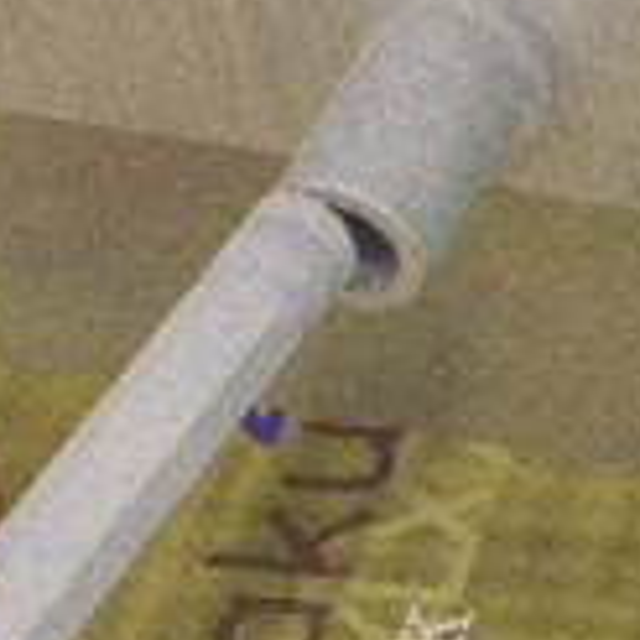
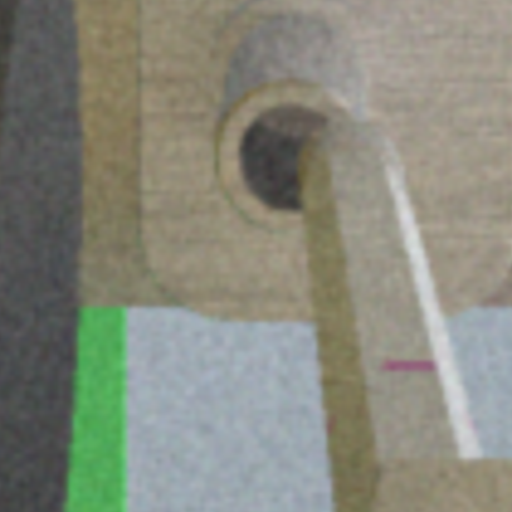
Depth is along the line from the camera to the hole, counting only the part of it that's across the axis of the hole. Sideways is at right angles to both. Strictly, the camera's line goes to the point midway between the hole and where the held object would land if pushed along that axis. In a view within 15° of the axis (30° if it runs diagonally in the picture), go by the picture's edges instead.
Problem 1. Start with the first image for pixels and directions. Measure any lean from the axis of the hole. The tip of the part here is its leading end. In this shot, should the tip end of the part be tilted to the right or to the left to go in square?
It should be tilted to the left.
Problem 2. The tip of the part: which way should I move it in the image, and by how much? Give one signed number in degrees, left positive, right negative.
6°
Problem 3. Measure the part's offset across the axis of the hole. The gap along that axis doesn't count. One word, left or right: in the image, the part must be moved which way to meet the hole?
right
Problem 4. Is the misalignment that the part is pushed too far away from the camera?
No
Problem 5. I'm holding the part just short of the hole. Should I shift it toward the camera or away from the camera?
I should shift it away from the camera.
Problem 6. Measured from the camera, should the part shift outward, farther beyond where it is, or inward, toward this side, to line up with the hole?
Outward
